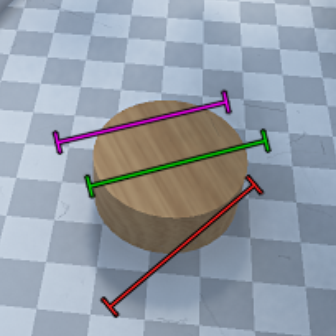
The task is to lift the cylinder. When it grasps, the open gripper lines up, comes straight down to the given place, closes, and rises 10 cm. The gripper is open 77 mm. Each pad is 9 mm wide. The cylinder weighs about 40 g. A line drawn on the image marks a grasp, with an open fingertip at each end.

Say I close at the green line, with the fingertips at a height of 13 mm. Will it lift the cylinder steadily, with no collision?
Yes.
